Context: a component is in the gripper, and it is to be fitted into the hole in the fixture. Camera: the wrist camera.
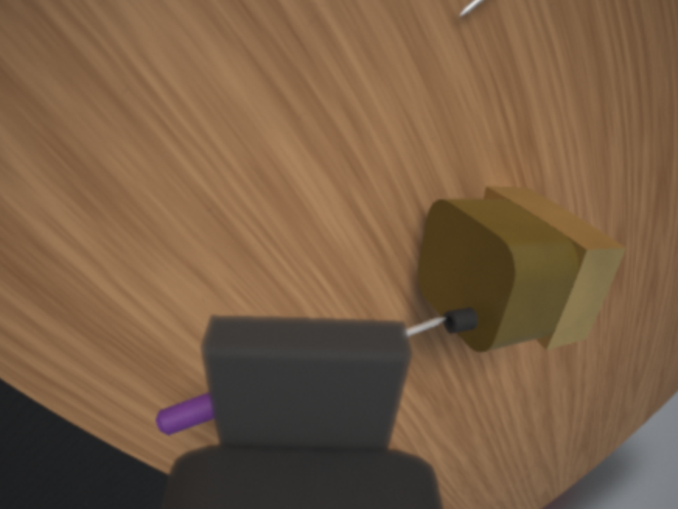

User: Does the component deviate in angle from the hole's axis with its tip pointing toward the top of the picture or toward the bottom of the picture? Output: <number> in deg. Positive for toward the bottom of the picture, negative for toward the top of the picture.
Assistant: -9
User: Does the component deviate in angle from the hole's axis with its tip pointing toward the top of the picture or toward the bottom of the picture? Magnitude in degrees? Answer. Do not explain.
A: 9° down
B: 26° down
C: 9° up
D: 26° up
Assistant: C
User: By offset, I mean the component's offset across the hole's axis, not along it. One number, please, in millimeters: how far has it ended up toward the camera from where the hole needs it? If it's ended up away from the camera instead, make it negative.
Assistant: -1.8 mm
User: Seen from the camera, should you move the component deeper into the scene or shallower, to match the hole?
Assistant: Shallower
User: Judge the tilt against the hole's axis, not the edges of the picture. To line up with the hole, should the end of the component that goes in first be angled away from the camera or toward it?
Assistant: away
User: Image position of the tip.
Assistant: [445, 318]
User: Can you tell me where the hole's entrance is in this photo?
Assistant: [449, 322]
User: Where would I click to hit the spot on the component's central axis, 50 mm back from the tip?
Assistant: [313, 367]
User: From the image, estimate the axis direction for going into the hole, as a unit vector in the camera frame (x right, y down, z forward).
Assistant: [0.93, -0.18, 0.31]
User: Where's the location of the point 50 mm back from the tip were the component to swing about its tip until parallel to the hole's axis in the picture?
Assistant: [308, 342]
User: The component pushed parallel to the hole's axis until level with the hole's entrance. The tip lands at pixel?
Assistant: [445, 318]
